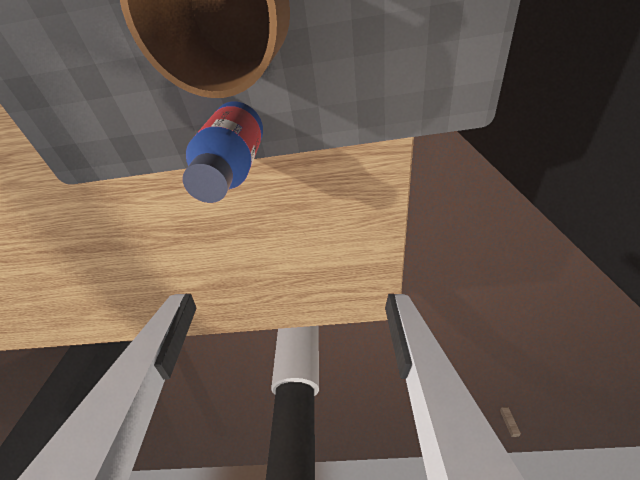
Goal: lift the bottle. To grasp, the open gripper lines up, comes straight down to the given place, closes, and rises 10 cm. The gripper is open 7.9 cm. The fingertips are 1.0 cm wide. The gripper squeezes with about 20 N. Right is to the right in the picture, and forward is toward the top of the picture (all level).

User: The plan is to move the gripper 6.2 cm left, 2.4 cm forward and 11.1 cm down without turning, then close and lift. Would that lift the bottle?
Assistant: No

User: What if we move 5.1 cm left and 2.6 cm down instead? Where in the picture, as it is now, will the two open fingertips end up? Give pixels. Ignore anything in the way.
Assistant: (104, 258) and (270, 258)

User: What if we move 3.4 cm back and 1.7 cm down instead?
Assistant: (221, 316) and (371, 316)

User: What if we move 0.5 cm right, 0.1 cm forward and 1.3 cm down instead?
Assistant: (214, 275) and (392, 276)

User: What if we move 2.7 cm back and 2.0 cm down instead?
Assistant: (220, 303) and (371, 303)
